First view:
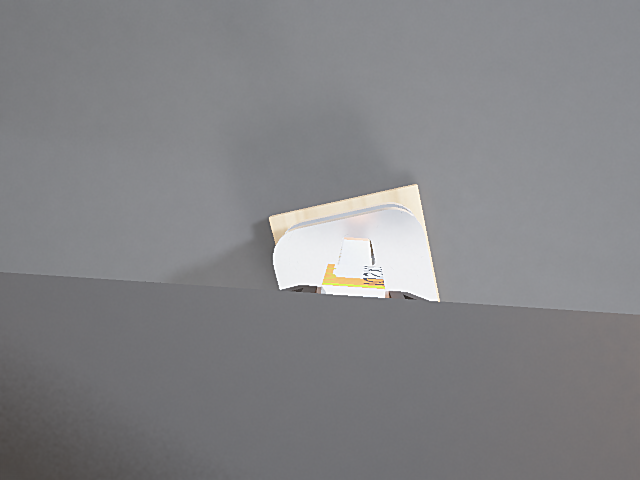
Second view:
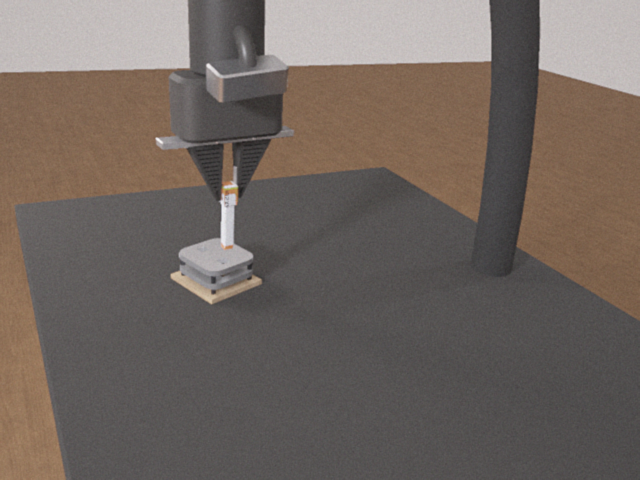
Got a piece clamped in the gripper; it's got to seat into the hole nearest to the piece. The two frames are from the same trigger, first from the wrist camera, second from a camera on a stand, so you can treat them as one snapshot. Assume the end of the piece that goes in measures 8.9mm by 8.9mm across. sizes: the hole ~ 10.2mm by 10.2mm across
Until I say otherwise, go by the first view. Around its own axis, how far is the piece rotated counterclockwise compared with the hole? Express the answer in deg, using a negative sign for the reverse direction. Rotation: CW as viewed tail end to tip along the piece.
-16
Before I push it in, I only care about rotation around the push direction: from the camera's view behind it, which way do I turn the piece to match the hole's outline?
Counterclockwise
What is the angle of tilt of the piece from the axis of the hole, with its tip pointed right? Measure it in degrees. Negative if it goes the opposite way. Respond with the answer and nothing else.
0
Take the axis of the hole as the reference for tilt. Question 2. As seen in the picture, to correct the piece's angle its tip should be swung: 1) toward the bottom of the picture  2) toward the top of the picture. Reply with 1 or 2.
2
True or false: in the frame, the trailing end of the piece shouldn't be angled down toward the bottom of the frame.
False
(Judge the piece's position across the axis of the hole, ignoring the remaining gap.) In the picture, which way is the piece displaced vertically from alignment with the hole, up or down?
Up
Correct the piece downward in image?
Yes
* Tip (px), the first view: [355, 251]
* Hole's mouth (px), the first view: [359, 254]
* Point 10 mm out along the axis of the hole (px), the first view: [359, 261]
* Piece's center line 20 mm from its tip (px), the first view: [354, 265]
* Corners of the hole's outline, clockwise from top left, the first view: [342, 243], [370, 237], [376, 264], [348, 270]
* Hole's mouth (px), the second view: [223, 260]
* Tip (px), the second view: [227, 247]
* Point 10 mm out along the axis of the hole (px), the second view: [223, 251]
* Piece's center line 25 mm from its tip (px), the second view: [227, 223]
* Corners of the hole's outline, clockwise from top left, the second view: [216, 260], [224, 257], [230, 261], [222, 264]
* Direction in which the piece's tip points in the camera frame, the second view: [-0.08, 0.89, 0.44]
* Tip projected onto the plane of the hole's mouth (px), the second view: [227, 262]
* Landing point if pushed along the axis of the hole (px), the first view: [355, 240]
